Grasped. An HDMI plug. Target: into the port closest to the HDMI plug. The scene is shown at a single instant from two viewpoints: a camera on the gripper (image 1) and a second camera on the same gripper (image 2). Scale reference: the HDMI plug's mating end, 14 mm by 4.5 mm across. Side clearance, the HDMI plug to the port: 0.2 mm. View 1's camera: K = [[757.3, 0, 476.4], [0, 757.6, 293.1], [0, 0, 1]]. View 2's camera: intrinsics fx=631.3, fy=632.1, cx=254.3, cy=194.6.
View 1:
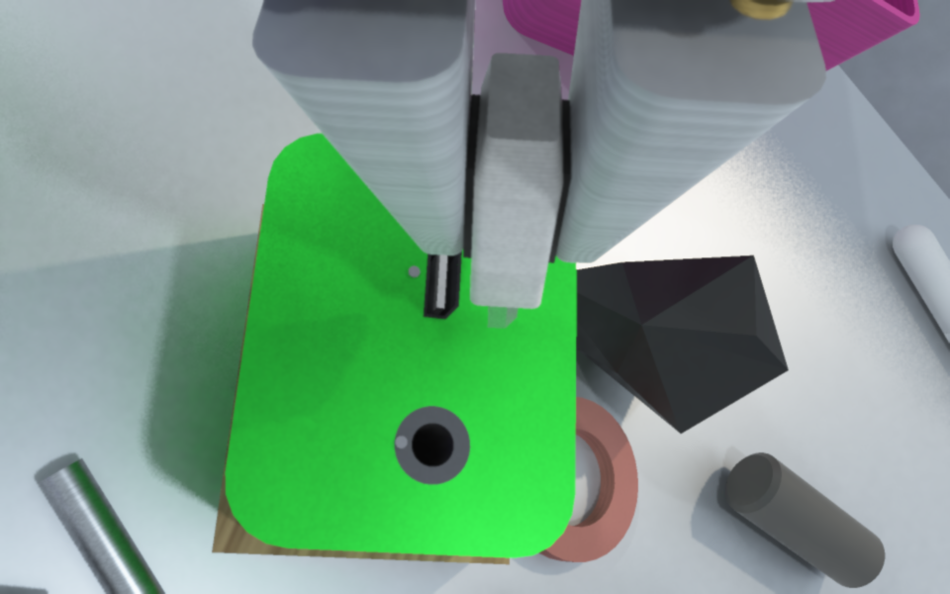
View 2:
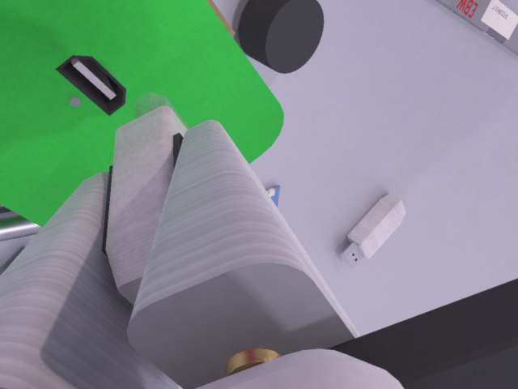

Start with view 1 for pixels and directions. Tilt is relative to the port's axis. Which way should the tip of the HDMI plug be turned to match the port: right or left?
Left
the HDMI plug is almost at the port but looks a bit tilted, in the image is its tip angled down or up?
its tip is angled down.
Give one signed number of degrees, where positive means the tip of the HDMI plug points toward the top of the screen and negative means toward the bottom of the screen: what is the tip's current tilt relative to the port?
-16
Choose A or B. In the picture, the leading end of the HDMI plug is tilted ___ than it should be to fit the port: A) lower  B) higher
A
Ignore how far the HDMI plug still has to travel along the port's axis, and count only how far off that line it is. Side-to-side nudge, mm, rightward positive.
-6.8 mm
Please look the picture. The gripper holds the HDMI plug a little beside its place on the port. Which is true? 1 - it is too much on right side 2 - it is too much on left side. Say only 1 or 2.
1
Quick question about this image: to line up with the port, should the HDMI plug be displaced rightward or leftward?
It should be displaced leftward.
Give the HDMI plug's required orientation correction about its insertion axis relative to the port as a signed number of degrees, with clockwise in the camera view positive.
-3°
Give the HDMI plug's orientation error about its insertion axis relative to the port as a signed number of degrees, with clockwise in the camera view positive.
3°
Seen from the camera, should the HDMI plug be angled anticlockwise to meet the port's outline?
Yes
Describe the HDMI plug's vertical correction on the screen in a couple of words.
Move it up
